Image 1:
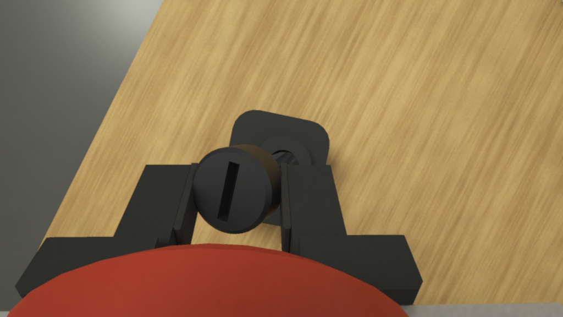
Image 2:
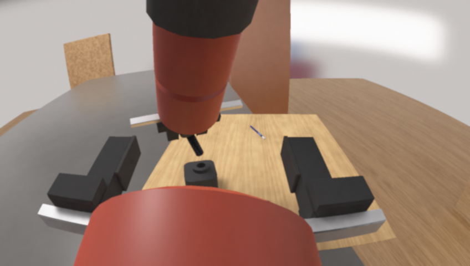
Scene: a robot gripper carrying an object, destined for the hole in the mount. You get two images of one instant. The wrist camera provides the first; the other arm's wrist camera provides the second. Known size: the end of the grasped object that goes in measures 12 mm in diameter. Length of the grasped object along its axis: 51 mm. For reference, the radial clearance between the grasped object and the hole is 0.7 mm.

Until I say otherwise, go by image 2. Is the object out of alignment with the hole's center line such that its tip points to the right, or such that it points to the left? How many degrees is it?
18 degrees right
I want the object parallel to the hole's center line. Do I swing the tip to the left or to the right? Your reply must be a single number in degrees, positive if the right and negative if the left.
-18
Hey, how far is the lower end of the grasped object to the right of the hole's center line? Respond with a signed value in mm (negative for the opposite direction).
0.5
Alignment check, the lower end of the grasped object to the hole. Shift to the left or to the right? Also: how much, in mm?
0.5 mm left
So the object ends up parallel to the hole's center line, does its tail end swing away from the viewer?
Yes
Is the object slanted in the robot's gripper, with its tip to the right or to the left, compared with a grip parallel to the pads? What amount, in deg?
20 degrees right
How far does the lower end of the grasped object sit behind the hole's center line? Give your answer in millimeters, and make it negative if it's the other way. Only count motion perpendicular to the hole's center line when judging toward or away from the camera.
0.3
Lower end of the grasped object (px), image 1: (285, 166)
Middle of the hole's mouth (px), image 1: (282, 164)
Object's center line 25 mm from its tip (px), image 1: (263, 176)
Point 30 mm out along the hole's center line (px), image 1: (285, 168)
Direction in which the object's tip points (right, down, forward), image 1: [0.30, -0.11, 0.95]
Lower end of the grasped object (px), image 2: (200, 153)
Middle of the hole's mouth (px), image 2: (201, 165)
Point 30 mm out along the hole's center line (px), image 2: (198, 146)
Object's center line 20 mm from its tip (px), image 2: (194, 143)
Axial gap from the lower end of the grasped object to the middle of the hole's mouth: 18.8 mm
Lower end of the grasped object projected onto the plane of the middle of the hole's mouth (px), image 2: (201, 165)
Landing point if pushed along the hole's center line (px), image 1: (283, 164)
